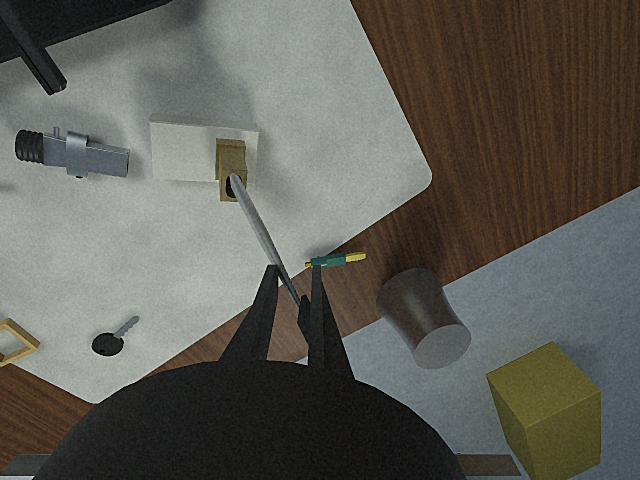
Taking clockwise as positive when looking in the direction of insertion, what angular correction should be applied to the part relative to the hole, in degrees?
13°

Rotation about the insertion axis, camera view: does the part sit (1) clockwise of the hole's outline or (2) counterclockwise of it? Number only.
2

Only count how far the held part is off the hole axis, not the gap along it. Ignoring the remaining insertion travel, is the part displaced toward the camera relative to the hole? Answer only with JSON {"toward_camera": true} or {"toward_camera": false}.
{"toward_camera": true}

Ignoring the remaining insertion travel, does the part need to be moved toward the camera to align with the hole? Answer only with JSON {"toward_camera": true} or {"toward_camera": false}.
{"toward_camera": false}

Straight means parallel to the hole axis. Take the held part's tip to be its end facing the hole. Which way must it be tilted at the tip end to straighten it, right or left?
right

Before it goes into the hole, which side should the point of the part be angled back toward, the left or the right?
It should be angled back toward the right.

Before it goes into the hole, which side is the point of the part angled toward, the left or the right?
It's angled toward the left.

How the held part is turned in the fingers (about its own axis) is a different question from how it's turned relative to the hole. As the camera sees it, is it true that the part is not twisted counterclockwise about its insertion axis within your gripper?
Yes

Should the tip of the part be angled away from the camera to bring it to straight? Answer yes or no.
yes
